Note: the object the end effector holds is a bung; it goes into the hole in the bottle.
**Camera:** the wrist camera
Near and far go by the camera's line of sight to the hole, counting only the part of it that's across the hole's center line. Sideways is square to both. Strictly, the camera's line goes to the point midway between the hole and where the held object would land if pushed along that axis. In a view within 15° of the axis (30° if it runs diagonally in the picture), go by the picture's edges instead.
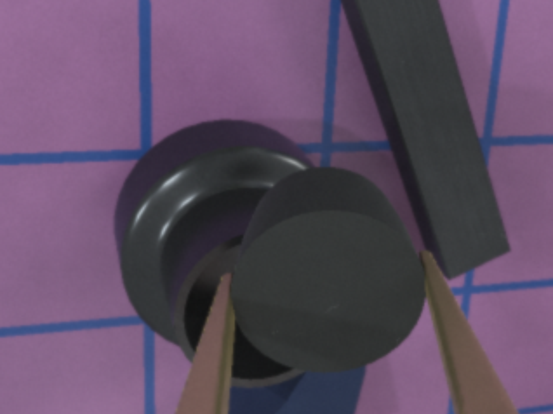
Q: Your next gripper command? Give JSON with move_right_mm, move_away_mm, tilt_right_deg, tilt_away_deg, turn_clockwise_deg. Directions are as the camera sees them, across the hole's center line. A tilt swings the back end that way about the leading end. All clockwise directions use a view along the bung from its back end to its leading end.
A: {"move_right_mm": -18.6, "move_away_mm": 13.3, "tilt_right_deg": 15, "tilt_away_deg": 1, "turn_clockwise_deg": 0}
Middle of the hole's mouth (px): (263, 311)
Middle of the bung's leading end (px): (324, 231)
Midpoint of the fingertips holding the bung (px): (327, 271)
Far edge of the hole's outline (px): (296, 367)
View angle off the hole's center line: 32°
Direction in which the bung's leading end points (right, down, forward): [-0.06, -0.47, 0.88]
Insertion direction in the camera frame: [-0.30, -0.37, 0.88]
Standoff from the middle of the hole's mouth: 6.4 mm
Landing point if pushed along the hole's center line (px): (315, 218)
